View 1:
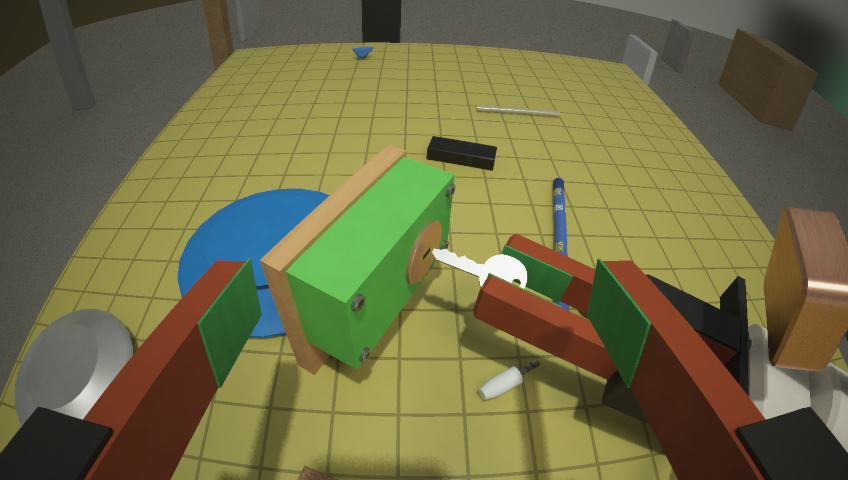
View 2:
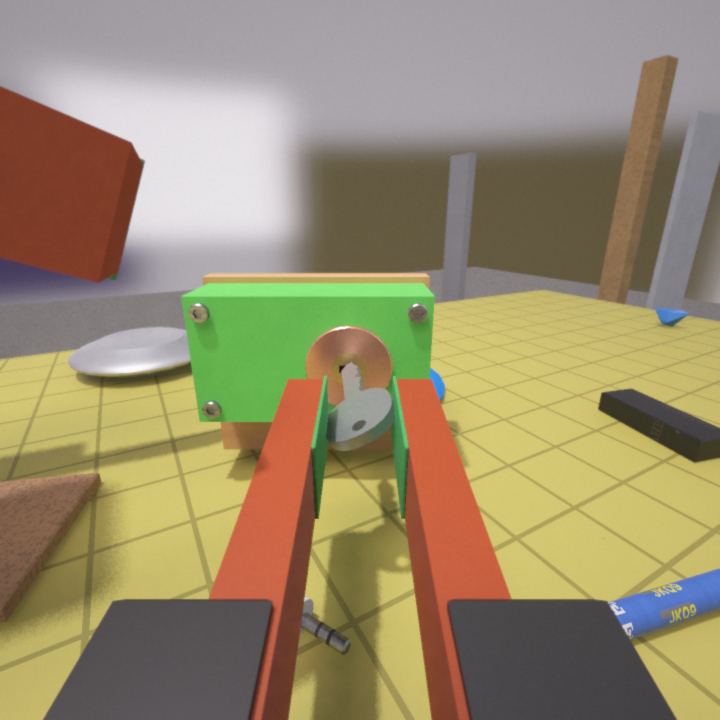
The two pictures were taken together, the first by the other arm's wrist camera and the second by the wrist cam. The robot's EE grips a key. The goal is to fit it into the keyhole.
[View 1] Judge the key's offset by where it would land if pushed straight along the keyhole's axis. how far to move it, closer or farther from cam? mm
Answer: farther, 1 mm

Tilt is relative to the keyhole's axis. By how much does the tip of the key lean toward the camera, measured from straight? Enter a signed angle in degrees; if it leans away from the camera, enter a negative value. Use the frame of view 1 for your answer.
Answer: 7°

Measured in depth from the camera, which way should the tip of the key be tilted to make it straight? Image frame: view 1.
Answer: Away from the camera

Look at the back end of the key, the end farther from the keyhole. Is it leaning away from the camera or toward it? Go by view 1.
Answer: Away

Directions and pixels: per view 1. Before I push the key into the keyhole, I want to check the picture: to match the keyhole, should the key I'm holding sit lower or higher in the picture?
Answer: lower

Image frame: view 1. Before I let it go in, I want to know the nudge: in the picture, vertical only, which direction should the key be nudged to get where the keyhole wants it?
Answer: Down
